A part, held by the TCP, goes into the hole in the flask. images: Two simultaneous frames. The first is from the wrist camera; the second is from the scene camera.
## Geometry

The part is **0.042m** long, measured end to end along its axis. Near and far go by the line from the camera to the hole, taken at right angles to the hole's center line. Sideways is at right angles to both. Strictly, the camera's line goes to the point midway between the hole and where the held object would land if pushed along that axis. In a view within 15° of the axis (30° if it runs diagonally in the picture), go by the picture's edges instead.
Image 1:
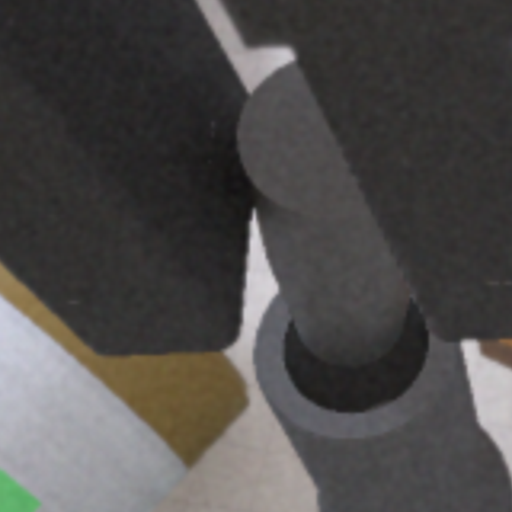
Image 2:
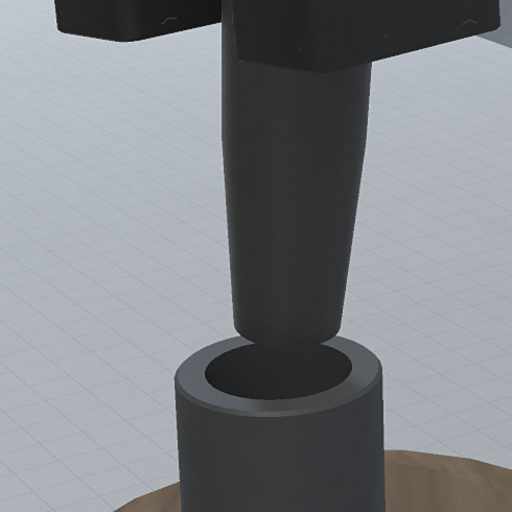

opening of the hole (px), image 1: [356, 344]
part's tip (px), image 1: [350, 316]
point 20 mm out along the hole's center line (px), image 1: [328, 273]
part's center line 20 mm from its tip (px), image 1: [343, 240]
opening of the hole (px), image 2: [278, 369]
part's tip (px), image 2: [287, 323]
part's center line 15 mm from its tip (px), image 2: [292, 192]
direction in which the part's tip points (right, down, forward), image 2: [-0.08, 0.93, 0.35]
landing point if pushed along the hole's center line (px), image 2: [288, 365]
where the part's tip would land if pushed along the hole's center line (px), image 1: [356, 331]

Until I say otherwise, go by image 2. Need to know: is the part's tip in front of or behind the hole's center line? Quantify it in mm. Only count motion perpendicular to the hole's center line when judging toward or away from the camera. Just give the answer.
0.9 mm behind

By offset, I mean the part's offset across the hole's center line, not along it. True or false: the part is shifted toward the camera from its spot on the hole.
False

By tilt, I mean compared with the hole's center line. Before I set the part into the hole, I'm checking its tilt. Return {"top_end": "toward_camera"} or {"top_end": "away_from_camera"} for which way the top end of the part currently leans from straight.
{"top_end": "toward_camera"}

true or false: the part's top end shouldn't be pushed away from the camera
false

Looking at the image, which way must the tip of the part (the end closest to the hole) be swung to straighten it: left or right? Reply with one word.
right
